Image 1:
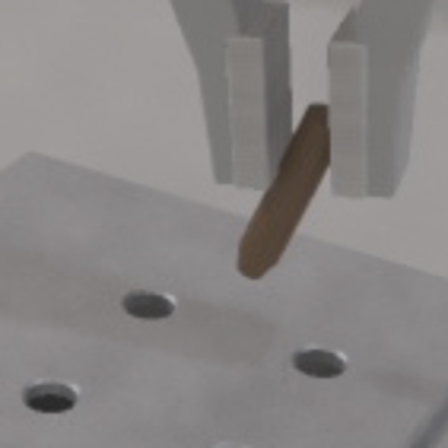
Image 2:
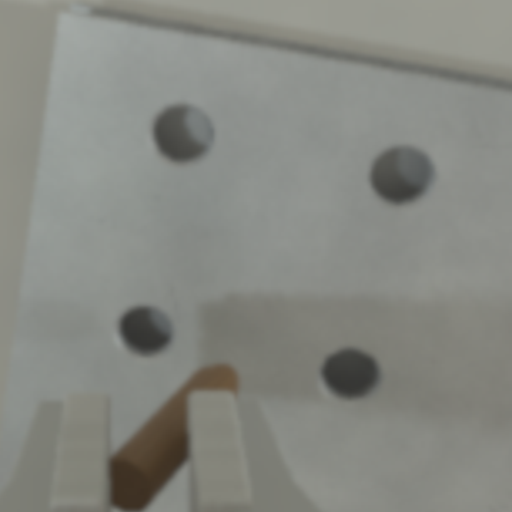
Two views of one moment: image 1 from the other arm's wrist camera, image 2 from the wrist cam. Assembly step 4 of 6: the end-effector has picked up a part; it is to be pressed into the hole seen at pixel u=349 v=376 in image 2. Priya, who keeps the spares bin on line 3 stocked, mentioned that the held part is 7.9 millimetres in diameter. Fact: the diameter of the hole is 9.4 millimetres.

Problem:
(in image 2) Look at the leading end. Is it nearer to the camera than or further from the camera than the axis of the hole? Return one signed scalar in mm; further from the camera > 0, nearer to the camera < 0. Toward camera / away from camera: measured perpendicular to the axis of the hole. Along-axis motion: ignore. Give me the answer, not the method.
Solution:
-7
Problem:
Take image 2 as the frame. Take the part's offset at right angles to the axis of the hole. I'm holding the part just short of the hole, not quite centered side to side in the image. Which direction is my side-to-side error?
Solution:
Leftward.
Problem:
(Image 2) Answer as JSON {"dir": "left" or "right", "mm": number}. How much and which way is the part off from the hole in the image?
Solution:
{"dir": "left", "mm": 20}
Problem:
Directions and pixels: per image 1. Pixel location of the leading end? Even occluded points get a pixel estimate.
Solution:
[249, 270]
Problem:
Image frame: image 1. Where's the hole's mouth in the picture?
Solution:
[149, 304]
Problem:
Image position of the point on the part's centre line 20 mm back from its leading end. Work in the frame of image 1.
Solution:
[294, 184]
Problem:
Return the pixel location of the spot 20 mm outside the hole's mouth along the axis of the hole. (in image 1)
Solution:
[154, 211]
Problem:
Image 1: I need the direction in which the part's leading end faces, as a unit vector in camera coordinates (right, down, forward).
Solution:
[-0.36, 0.76, 0.55]
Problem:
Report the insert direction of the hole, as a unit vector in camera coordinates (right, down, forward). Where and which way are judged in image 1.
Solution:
[-0.05, 0.87, 0.50]
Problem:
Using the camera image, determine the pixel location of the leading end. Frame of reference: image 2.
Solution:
[224, 377]
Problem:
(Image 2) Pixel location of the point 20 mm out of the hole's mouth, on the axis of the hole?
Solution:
[357, 434]
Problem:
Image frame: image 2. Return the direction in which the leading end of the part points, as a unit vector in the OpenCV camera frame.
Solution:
[0.48, -0.29, 0.83]
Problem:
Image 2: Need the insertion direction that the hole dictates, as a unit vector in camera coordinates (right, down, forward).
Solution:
[0.17, -0.31, 0.94]
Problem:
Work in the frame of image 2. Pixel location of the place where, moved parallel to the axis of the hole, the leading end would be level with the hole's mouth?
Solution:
[229, 336]
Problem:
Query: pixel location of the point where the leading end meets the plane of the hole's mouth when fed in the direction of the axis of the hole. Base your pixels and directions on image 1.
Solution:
[243, 344]
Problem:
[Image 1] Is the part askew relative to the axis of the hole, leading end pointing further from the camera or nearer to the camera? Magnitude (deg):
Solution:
4.8° further
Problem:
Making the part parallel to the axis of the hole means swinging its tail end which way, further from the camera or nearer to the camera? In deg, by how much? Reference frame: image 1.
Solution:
4.8° further
